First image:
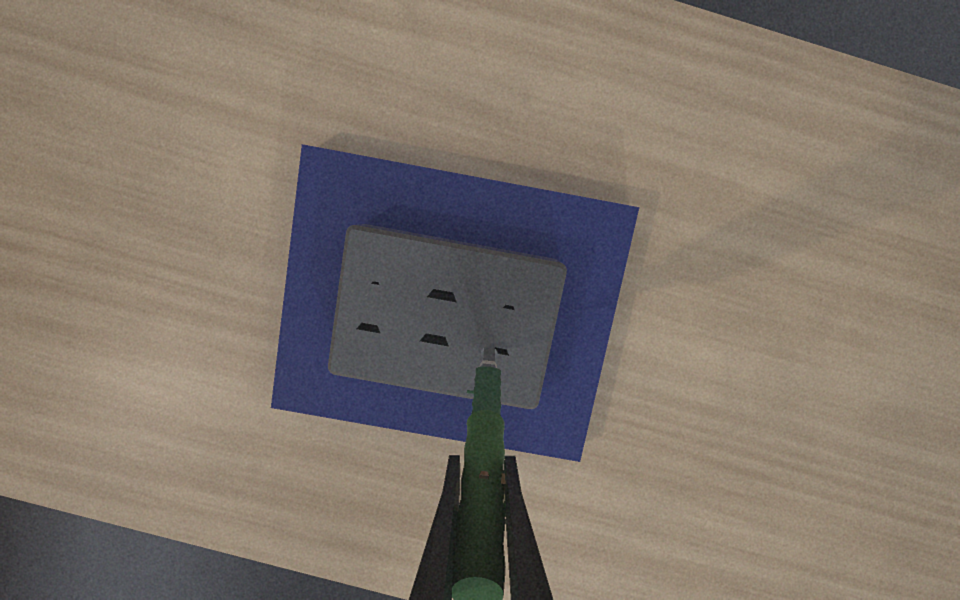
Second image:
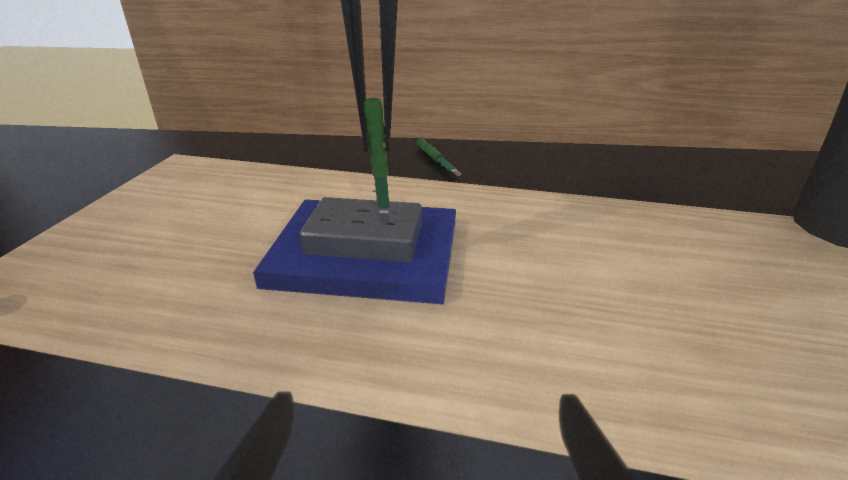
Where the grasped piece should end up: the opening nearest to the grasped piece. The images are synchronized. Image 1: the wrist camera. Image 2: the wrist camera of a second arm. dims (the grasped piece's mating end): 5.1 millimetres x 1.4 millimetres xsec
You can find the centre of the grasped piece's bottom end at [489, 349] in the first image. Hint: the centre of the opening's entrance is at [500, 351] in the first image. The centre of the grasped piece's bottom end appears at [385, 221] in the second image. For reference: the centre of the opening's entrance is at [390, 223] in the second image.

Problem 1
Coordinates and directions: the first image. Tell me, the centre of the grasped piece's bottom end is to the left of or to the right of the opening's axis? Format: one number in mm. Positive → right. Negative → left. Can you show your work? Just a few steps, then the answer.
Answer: Tip at [489, 349], opening at [500, 351]
Gap along the axis ≈ 1.1 mm
Pushed straight in, it lands at [489, 348]
Its miss has a component of 10.8 px left
Scale that way ≈ 3.24 px/mm
Offset = 10.8 / 3.24 = 3.3 mm
So: -3.3
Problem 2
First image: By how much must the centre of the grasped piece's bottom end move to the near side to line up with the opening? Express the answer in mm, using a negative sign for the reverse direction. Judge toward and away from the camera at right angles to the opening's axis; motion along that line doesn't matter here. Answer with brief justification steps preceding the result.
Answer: The first image: tip at [489, 349], opening at [500, 351]
The second image: tip at [385, 221], opening at [390, 223]
Let g be the gap along the axis, d the offset away from the first image's camera, and s the offset to the right in the first image
s ≈ -3.3 mm
In the first image it looks -0.8 mm out along the axis: 0.27 g + 0.96 d + 0.04 s = -0.8
In the second image it looks 1.4 mm out along the axis: 0.86 g - 0.51 d + 0.03 s = 1.4
Solving: g = 1.1 mm, d = -1.0 mm
So: -1.0
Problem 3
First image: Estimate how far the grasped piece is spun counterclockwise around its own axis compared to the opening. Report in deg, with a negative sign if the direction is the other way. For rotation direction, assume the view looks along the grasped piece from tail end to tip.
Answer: 5
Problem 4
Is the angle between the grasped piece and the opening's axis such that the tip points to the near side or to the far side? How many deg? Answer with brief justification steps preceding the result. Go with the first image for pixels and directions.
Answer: Tip at [489, 349]
50 mm back along its center line: [483, 461]
If it were straight, that would be at [492, 414]
The difference has a component of 49.1 px to the far side
At about 4.45 px/mm, that's 49.1 / 4.45 = 11.0 mm
Its tail end leans asin(11.0 / 50) = 13° that way, so its tip points to the near side
So: near side, 13°
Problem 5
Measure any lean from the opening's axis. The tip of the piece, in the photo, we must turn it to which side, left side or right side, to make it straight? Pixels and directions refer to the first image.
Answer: left
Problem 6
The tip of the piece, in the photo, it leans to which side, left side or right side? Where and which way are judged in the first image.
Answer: right
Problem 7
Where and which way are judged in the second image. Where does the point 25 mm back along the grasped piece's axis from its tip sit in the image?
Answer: [381, 190]
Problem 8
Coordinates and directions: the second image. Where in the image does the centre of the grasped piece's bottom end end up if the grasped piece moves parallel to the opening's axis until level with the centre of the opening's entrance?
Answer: [385, 223]
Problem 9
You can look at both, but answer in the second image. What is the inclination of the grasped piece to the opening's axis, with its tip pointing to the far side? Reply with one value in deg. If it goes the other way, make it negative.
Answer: 13
